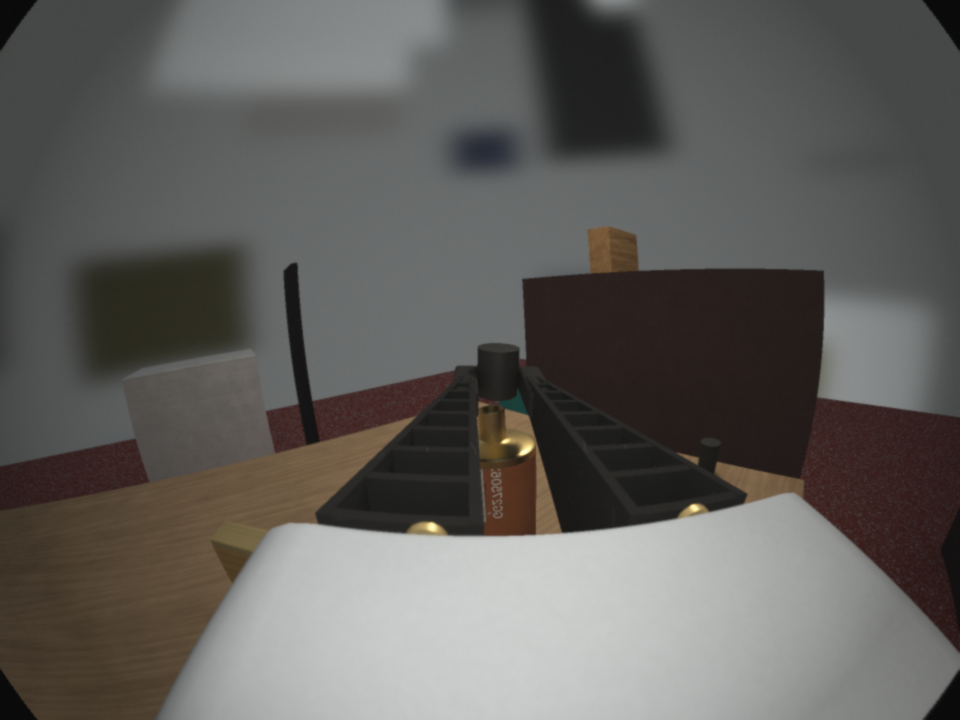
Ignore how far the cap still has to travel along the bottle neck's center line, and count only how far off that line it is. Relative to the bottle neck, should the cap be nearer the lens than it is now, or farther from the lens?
Nearer

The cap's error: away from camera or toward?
Away from the camera.

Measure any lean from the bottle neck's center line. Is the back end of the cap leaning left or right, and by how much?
Right, 5.3°

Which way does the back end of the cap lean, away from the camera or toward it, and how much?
Toward the camera, 4.6 degrees.

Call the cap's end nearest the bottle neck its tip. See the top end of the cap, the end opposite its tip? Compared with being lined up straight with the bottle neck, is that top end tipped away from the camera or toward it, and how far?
Toward the camera, 4.6 degrees.

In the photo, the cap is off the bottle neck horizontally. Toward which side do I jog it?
The left side

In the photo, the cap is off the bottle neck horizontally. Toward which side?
The right side

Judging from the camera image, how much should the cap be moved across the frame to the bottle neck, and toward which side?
2.7 mm toward the left
